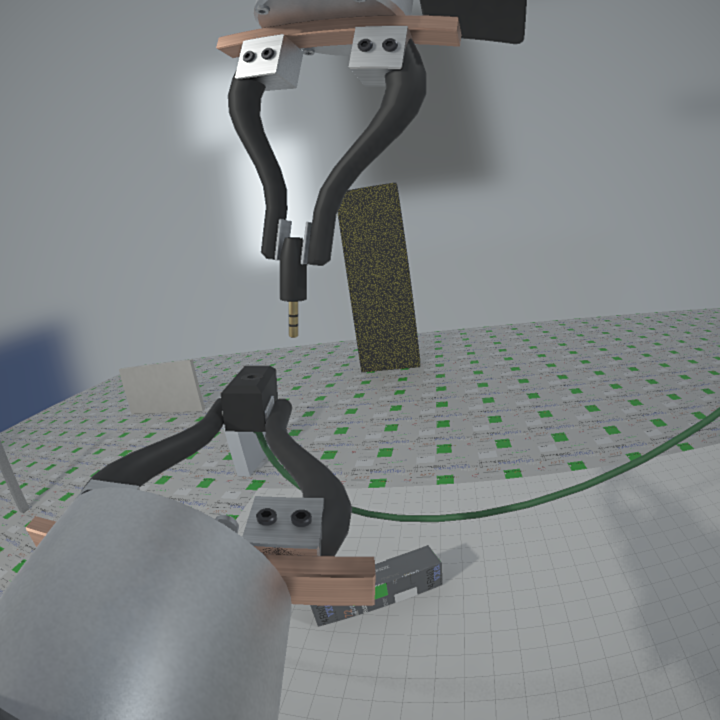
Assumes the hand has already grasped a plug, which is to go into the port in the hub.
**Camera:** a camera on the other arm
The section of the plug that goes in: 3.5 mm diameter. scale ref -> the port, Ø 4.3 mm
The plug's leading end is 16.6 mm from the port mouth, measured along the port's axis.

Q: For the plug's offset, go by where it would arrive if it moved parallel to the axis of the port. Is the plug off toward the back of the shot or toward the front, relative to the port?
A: Toward the front
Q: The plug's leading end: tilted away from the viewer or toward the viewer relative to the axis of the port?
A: away
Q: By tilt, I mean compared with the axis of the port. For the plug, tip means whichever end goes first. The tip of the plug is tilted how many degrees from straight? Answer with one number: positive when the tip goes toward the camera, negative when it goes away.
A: -7.1°
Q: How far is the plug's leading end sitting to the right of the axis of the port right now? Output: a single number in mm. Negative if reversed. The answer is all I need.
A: 16.5
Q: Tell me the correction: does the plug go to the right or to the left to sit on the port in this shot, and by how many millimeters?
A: To the left, 16.5 millimeters
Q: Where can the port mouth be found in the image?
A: x=252, y=376
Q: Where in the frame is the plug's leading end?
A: x=293, y=336
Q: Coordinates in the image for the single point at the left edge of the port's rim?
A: x=246, y=377
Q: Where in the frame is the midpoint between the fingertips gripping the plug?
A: x=294, y=261
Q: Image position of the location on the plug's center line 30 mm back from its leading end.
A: x=293, y=253
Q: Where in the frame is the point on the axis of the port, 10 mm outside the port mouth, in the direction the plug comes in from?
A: x=250, y=351
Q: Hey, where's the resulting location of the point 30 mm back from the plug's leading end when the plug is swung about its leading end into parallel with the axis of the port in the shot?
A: x=291, y=252
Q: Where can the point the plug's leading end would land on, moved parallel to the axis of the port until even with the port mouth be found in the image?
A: x=295, y=380
